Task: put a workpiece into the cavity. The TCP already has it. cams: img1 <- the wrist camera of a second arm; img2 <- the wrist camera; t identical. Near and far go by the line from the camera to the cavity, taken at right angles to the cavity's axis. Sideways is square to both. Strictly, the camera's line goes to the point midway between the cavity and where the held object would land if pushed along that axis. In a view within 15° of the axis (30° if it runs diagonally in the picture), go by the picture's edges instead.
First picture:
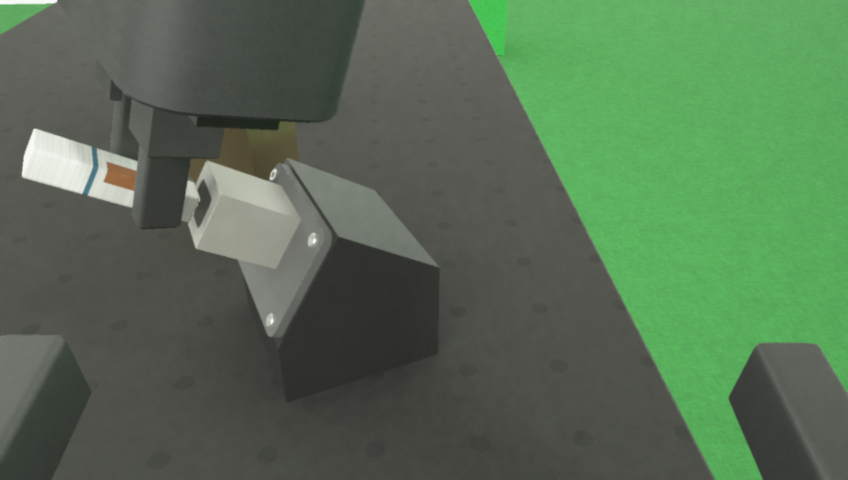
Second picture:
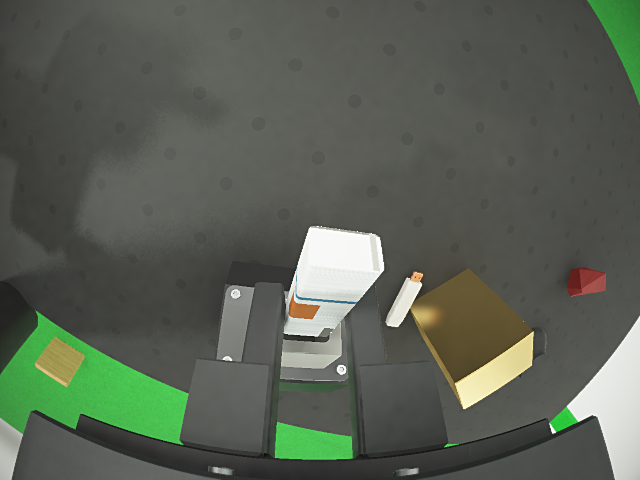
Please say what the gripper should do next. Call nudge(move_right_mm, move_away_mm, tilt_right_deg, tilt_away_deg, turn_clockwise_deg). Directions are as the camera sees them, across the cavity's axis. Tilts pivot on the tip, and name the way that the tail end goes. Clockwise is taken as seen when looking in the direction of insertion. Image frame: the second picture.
nudge(0.4, -0.1, 0, 0, 0)
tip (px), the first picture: (190, 200)
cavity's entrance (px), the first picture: (200, 202)
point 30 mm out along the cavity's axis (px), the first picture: (117, 177)
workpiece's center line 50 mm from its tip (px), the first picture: (40, 156)
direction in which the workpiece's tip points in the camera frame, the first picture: [0.77, 0.26, 0.59]
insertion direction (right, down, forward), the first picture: [0.77, 0.26, 0.59]
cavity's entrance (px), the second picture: (305, 325)
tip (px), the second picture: (306, 322)
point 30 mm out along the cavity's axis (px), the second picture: (321, 296)
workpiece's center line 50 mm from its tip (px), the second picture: (342, 256)
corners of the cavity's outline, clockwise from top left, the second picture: (281, 308), (329, 313), (329, 342), (279, 339)
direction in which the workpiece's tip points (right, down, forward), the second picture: [-0.22, 0.56, 0.80]
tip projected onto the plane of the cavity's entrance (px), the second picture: (304, 325)
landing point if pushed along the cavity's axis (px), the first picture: (200, 203)
